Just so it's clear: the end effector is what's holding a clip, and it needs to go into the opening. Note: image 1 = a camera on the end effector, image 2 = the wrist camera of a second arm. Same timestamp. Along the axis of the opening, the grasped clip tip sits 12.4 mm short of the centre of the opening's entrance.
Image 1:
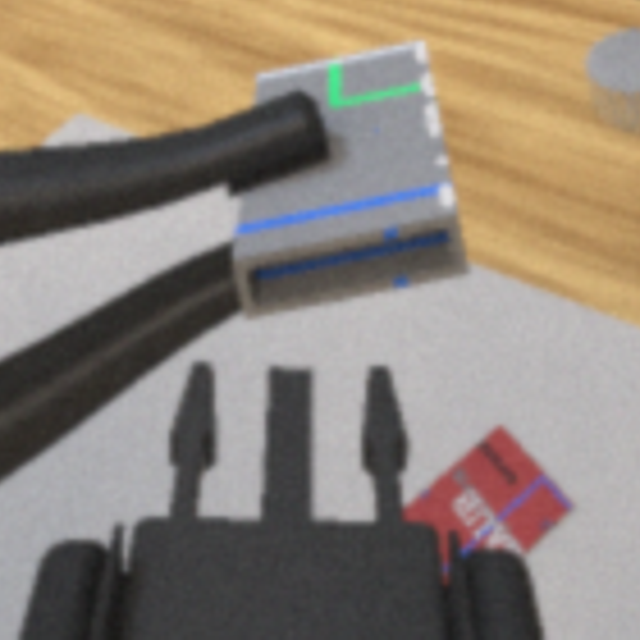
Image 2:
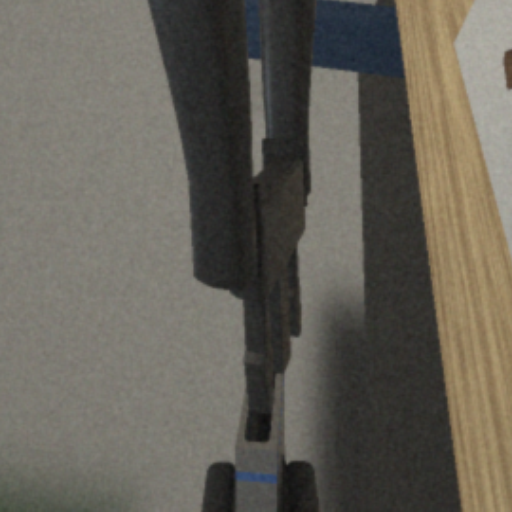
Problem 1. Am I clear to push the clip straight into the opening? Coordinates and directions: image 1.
No. Tilt the clip's tail end 2° further from the camera, pivoting on its tip. Roll it 13° anticlockwise, as seen from its tail end. Move the clip 7.5 mm to the right and 5.8 mm nearer to the camera. Then push it straight in.

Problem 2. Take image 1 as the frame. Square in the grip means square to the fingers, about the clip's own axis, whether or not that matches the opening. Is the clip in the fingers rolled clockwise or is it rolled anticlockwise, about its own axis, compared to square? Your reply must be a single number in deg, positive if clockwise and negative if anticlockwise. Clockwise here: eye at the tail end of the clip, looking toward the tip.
0

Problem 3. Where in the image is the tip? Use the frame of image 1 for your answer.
(290, 382)

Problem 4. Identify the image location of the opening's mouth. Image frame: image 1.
(351, 267)

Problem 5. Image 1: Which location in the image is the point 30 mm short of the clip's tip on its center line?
(284, 619)

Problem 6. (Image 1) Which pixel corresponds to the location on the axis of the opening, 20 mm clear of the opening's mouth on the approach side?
(354, 384)

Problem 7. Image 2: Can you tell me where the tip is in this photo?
(277, 365)

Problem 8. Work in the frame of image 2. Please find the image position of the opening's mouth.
(263, 386)

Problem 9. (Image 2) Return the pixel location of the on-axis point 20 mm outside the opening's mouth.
(262, 303)

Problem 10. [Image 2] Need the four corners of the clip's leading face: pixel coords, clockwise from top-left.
(283, 327), (302, 330), (269, 414), (247, 409)

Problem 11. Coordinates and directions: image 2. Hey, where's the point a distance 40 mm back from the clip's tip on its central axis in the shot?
(269, 177)

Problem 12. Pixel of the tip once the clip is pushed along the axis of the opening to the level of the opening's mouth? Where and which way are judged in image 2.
(278, 420)

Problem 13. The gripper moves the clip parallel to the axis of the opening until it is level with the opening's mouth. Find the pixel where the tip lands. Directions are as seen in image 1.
(293, 310)

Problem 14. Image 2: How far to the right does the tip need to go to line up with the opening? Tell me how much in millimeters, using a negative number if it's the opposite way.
-3.3
